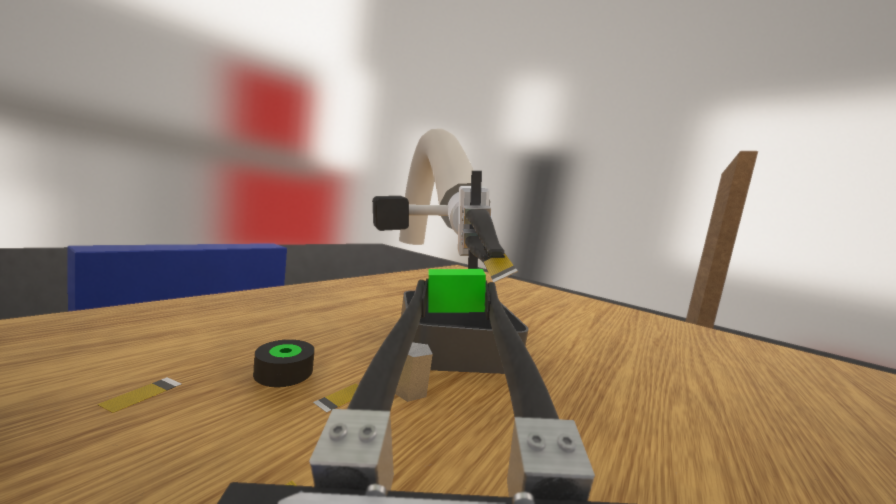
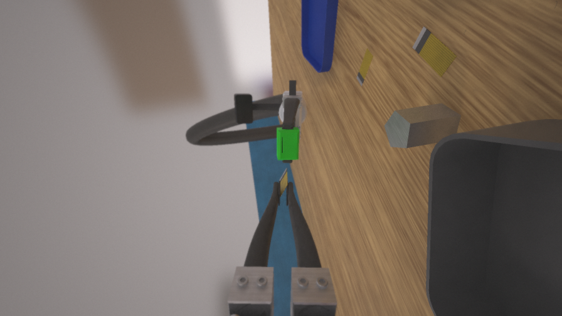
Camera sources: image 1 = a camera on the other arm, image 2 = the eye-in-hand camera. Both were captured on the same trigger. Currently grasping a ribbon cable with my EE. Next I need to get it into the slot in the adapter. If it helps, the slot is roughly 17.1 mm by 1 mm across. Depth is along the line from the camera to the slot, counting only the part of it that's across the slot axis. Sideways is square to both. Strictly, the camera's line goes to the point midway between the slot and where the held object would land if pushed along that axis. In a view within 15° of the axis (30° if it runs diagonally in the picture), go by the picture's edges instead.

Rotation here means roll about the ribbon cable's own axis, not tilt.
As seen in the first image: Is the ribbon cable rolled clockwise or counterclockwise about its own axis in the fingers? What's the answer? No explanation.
counterclockwise

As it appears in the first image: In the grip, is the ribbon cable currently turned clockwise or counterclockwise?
counterclockwise
